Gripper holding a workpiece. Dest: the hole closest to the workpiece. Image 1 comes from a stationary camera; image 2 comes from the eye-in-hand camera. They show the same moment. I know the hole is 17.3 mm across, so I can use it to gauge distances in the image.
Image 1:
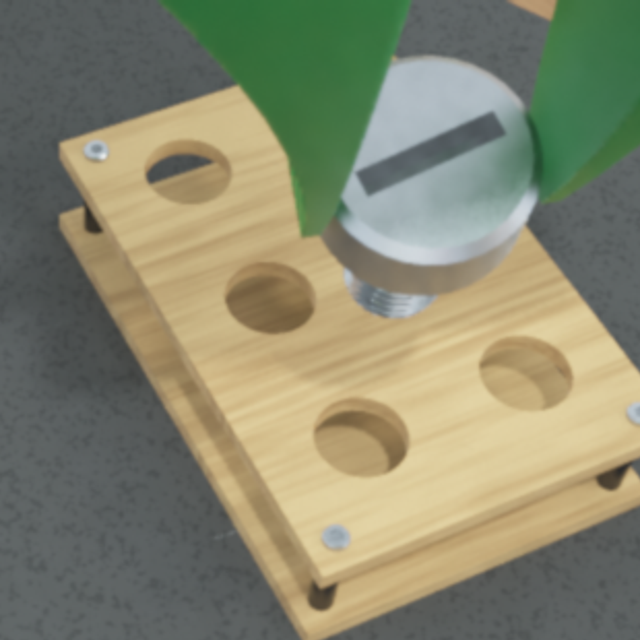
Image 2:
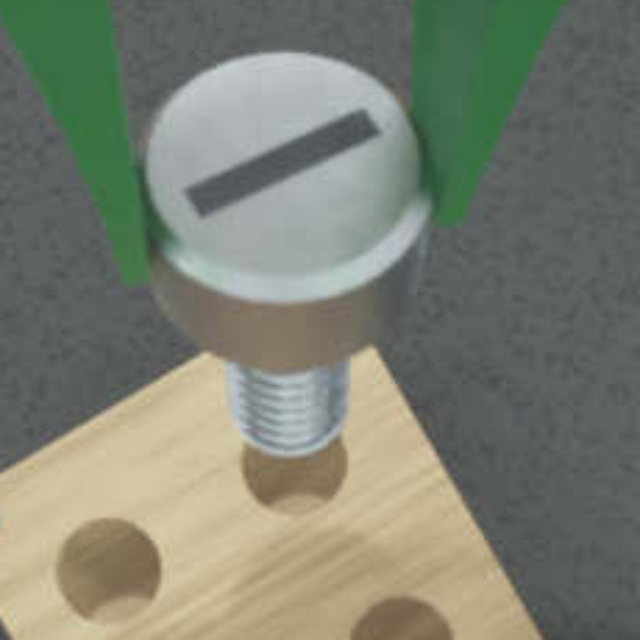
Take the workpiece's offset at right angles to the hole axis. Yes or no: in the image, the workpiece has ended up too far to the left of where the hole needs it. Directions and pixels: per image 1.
Yes
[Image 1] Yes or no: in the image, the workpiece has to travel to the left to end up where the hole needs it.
No
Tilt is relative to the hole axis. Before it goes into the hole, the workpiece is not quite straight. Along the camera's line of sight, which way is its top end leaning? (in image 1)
Toward the camera
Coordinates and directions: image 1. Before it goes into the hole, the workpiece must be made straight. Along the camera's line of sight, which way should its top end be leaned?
Away from the camera
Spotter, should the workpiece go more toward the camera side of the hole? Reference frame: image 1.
Yes
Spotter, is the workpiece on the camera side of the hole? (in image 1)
No
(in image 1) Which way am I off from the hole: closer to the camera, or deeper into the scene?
Deeper into the scene.
